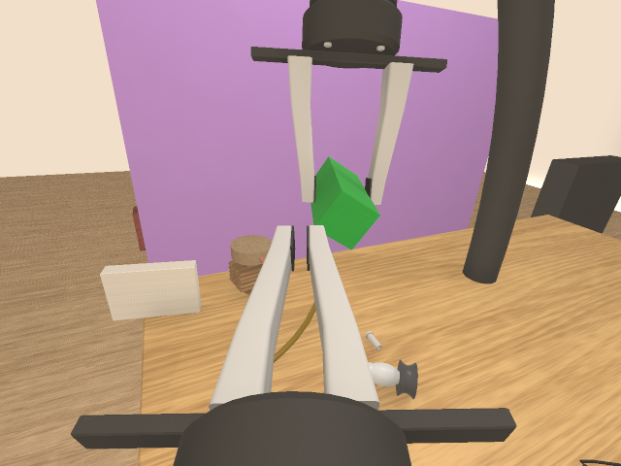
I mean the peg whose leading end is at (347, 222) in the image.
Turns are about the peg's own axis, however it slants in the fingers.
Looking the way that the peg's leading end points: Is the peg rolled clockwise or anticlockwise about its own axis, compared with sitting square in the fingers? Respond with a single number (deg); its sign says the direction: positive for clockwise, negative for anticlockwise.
-31
